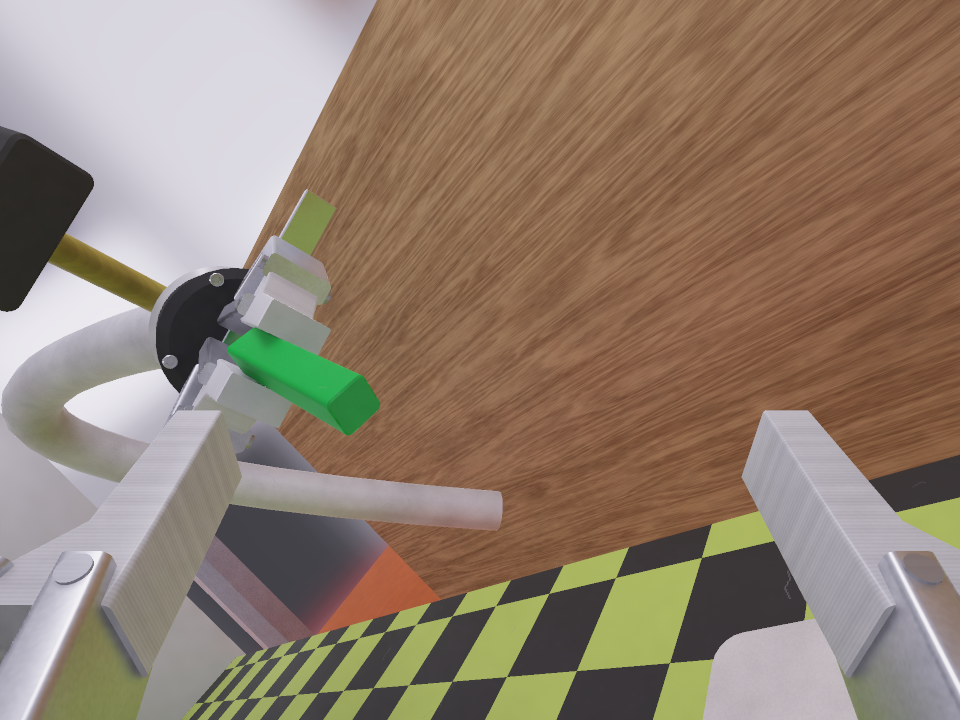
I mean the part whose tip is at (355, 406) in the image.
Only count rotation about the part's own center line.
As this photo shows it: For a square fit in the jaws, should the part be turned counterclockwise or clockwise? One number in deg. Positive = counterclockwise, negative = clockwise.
25.2
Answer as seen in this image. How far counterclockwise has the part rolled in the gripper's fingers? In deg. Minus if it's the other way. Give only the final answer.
-25.2
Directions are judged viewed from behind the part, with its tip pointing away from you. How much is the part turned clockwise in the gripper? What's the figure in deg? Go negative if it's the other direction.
-25.2
